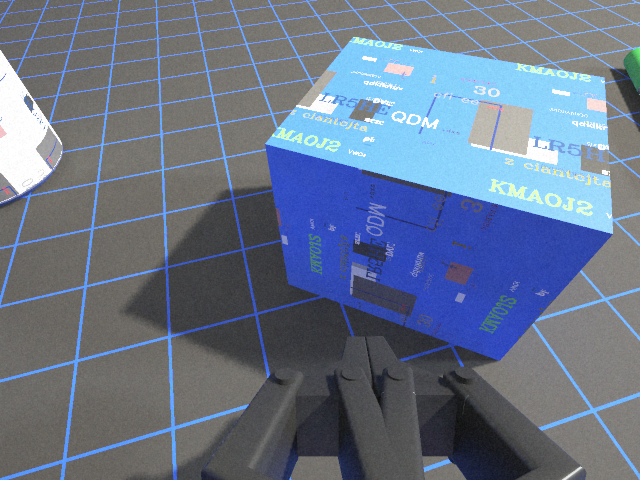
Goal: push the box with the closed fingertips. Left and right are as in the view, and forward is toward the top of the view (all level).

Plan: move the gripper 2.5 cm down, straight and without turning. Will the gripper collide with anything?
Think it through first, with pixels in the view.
Path of the gripper's tip: [364, 361] to [359, 389]
Height above the table: 3.9 cm to 1.5 cm
Nothing is in the way.
Answer: No
